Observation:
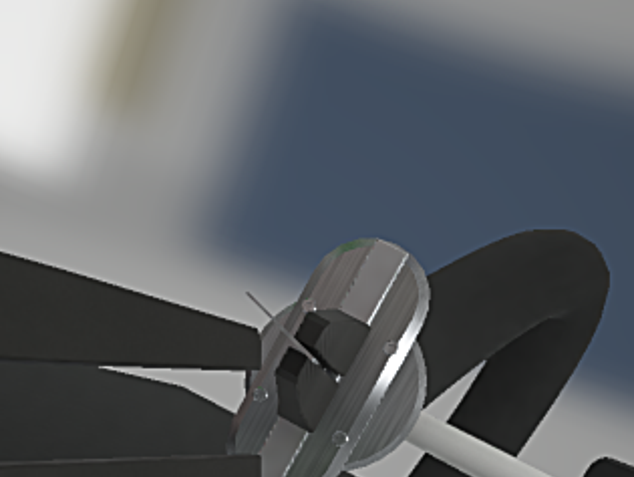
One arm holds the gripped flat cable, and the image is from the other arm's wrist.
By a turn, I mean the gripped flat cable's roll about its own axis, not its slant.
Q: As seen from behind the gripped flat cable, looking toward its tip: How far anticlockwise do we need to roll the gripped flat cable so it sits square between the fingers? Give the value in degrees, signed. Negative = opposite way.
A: -16.9
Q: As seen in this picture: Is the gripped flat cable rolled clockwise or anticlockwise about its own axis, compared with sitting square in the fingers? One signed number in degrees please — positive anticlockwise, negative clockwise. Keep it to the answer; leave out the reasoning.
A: -16.9
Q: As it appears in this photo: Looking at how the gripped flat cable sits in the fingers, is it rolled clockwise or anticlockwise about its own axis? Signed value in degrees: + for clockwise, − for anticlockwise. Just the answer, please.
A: 16.9
